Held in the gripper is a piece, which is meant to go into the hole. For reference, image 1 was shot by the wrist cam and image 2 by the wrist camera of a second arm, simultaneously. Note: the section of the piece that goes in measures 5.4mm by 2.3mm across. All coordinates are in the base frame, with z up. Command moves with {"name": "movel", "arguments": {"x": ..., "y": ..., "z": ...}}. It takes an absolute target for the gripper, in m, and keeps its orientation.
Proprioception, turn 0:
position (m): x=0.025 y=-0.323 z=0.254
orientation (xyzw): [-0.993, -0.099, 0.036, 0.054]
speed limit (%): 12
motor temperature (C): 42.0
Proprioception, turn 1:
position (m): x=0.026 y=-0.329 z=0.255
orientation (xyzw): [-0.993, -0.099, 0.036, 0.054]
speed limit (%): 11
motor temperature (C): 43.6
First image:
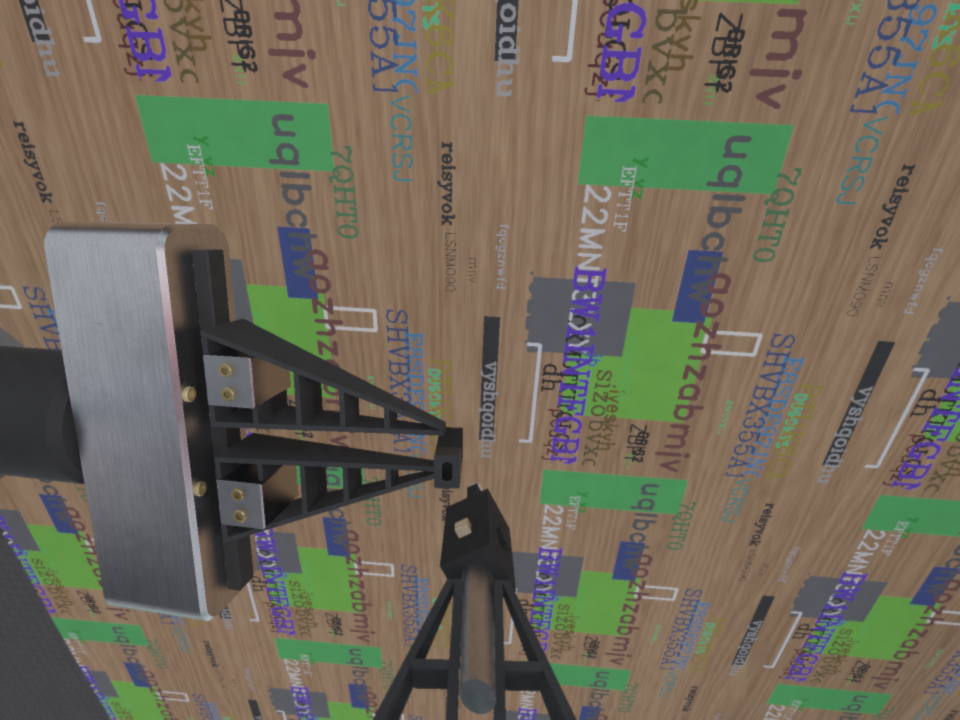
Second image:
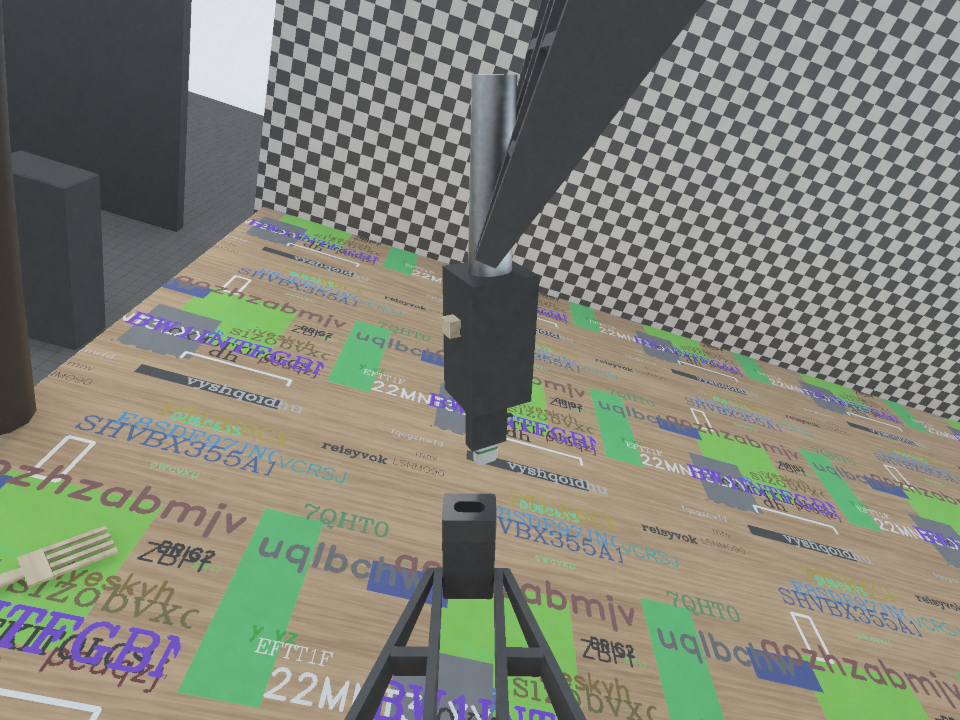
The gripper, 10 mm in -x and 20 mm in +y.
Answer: {"name": "movel", "arguments": {"x": 0.016, "y": -0.309, "z": 0.255}}

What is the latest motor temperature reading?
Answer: 43.6 C

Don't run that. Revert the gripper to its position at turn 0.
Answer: {"name": "movel", "arguments": {"x": 0.025, "y": -0.323, "z": 0.254}}
